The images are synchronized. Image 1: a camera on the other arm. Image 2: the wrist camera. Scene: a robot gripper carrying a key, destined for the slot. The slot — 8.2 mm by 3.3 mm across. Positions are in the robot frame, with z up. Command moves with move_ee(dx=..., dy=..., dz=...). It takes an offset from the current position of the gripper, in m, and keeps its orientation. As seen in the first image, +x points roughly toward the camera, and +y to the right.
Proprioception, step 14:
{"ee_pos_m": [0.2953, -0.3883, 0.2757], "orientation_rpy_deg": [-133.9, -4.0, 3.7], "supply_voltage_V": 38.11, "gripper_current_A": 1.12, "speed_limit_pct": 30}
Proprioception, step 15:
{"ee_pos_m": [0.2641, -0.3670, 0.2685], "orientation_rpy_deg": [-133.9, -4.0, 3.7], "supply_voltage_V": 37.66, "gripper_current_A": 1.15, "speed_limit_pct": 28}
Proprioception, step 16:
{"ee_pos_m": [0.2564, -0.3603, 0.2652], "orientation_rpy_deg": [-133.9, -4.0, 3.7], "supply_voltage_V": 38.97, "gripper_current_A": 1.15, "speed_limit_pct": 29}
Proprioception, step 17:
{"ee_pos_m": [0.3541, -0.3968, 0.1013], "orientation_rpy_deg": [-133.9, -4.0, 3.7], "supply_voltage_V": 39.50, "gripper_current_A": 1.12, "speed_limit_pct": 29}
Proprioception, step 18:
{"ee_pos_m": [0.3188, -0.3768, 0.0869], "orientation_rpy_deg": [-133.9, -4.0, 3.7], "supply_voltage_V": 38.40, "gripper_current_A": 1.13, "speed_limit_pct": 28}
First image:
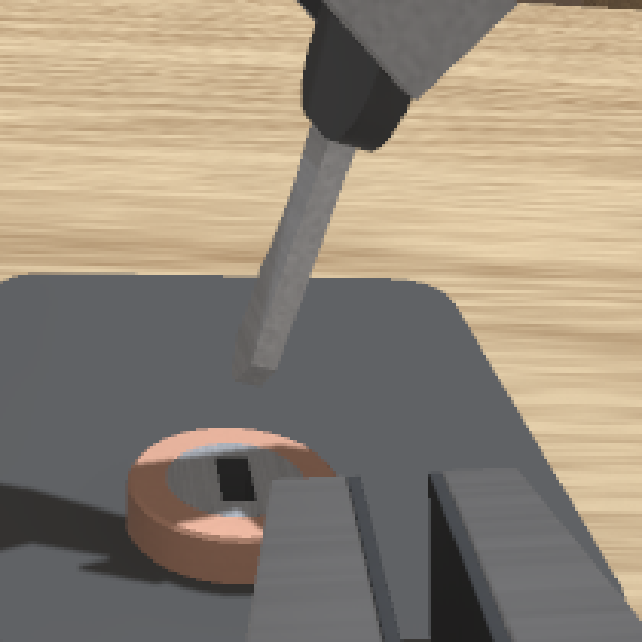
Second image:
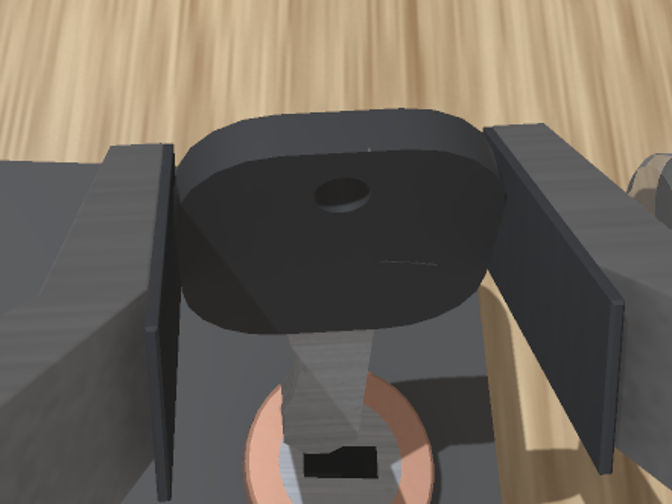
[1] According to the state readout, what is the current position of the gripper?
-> [0.3188, -0.3768, 0.0869]

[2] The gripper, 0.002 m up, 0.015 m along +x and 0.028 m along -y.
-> move_ee(dx=0.0150, dy=-0.0280, dz=0.0020)

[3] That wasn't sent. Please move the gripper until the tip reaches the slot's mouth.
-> move_ee(dx=0.0037, dy=-0.0009, dz=-0.0090)
